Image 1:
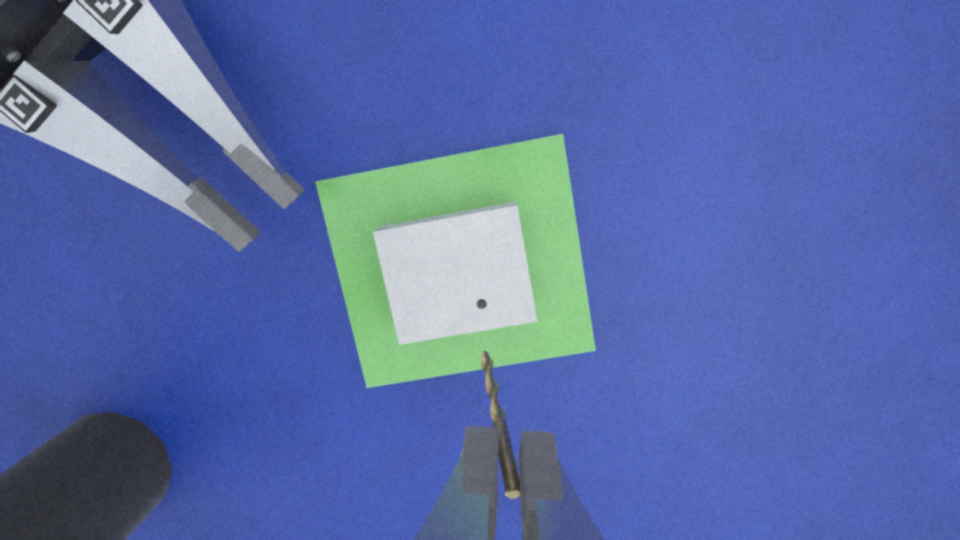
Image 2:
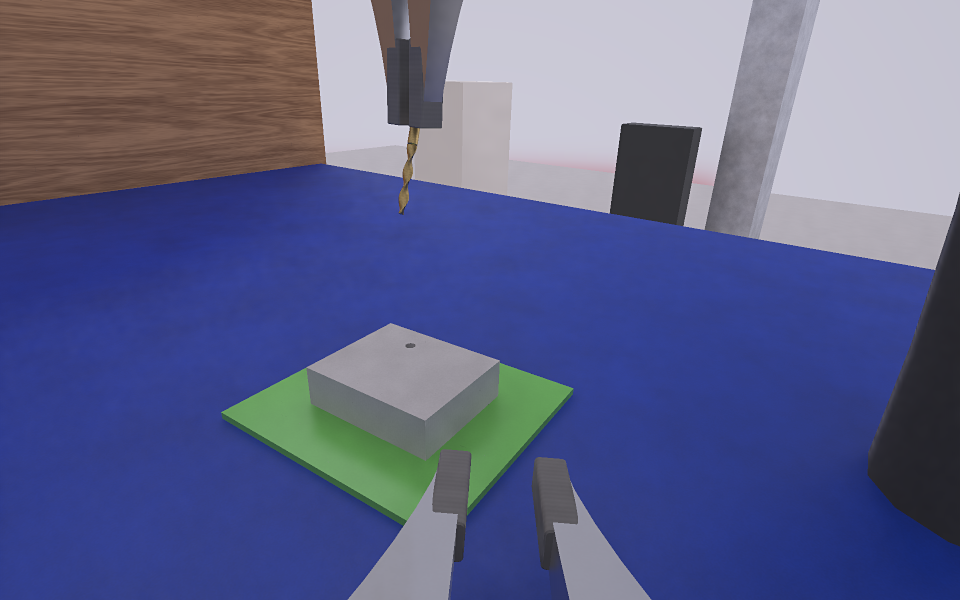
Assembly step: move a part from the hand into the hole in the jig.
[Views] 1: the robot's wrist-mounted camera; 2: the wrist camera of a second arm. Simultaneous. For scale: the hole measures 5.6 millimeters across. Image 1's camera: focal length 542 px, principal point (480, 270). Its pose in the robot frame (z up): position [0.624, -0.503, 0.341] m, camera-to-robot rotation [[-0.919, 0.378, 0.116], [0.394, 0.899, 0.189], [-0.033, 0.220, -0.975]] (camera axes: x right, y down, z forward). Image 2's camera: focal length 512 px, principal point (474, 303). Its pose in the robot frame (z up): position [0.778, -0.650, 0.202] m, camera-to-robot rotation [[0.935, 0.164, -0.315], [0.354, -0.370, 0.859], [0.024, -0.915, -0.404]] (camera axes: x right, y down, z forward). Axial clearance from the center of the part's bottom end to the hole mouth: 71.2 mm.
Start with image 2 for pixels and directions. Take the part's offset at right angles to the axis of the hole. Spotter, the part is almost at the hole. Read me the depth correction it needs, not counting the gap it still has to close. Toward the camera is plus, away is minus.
+2.8 mm
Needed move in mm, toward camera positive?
2.8 mm
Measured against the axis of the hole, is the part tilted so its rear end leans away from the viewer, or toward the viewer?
Away
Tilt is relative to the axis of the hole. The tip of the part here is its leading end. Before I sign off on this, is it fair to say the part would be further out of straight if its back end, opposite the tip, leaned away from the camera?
Yes
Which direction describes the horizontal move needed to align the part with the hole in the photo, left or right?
Right
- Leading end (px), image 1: (485, 354)
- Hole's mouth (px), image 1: (481, 304)
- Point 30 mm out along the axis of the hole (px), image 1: (479, 322)
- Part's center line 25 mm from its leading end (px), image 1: (495, 402)
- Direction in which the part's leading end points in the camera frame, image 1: [-0.13, -0.56, 0.82]
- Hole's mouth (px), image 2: (410, 345)
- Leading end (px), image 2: (401, 214)
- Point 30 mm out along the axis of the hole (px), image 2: (408, 294)
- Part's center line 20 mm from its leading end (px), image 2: (407, 173)
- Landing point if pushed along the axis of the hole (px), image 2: (405, 343)
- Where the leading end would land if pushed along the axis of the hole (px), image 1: (488, 303)
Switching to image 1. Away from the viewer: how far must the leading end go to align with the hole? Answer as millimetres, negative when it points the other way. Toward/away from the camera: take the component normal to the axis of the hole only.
0.5
